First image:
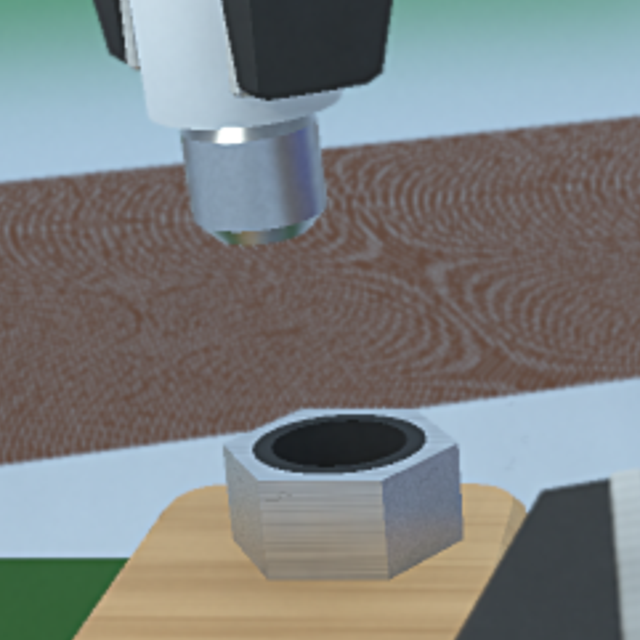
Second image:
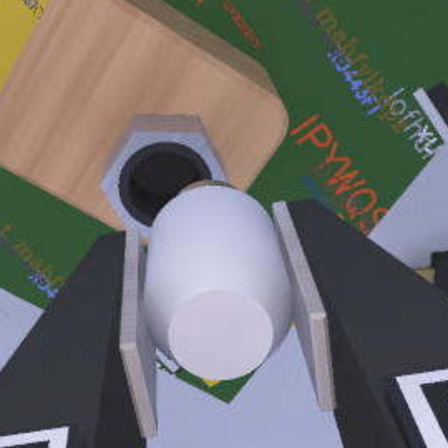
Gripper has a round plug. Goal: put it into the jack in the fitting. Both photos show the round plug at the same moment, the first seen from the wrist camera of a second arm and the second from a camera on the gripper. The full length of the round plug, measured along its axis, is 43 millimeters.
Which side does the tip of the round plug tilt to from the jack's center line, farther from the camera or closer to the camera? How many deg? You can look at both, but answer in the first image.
Farther, 2.9°

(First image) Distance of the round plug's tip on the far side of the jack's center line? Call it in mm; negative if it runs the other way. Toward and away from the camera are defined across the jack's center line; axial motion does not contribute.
5.7

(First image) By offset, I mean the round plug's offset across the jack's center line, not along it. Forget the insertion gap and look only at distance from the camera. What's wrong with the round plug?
Too far from the camera.

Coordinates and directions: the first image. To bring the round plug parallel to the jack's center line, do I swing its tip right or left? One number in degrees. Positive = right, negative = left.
-2.4

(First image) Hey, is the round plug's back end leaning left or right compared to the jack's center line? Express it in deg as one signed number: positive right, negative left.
-2.4

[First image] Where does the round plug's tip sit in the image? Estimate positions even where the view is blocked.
[263, 230]

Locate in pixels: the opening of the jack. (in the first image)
[339, 443]

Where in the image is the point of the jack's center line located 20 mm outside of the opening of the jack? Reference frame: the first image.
[325, 268]

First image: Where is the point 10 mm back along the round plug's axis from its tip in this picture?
[250, 140]

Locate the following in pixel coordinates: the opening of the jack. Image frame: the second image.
[165, 186]

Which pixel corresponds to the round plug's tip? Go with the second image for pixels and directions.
[209, 215]

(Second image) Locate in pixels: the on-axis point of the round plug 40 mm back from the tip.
[219, 325]

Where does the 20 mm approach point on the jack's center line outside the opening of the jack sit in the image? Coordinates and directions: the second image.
[167, 228]

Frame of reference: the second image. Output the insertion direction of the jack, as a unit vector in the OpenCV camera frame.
[0.00, -0.47, 0.88]

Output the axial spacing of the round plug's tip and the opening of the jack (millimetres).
23.3 mm

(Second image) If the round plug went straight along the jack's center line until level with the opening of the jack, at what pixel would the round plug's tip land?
[202, 167]

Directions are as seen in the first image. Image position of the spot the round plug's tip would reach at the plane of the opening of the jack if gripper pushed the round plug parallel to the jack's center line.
[282, 431]
